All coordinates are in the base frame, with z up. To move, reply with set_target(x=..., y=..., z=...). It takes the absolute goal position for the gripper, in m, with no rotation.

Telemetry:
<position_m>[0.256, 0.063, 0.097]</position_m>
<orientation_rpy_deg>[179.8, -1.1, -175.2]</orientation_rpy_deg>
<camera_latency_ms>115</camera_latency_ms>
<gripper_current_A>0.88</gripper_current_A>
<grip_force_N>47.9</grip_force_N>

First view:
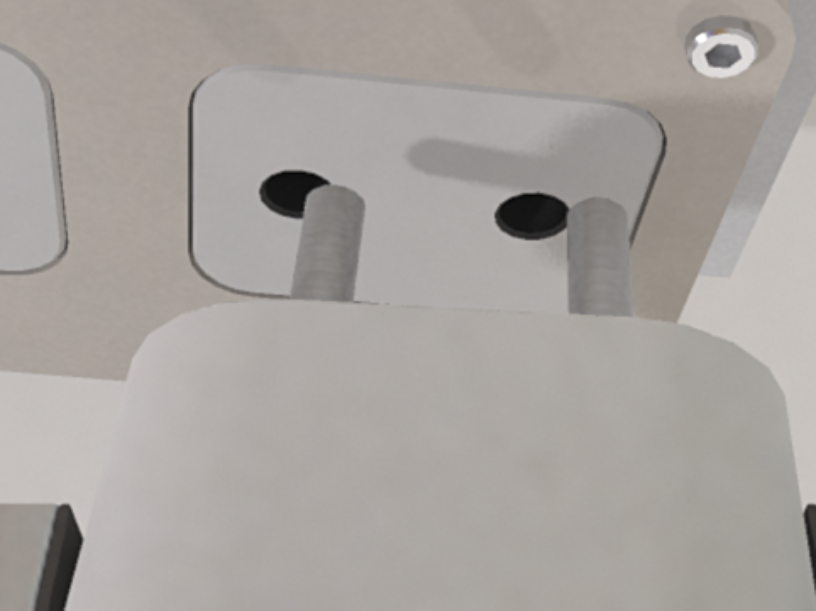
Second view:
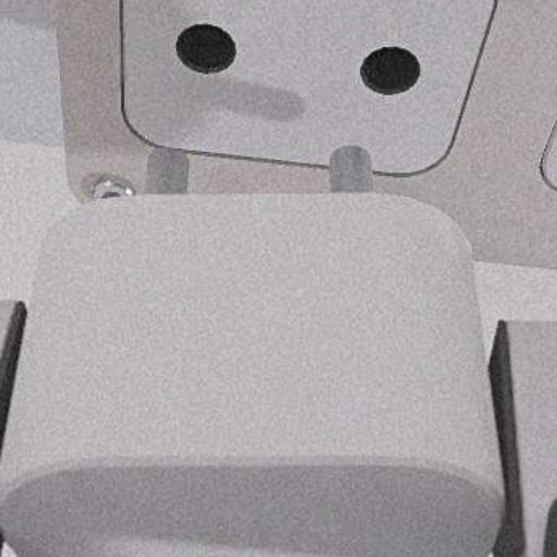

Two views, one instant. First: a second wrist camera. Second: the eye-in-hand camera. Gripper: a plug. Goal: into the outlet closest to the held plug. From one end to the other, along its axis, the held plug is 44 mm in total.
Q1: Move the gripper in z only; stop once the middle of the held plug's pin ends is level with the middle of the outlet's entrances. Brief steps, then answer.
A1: Now at [0.256, 0.063, 0.097]
Move by [0.000, 0.000, -0.006]
x: 0.256 + 0.000 = 0.256
y: 0.063 + 0.000 = 0.063
z: 0.097 - 0.006 = 0.091
Final answer: set_target(x=0.256, y=0.063, z=0.091)
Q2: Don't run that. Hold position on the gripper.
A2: set_target(x=0.256, y=0.063, z=0.097)
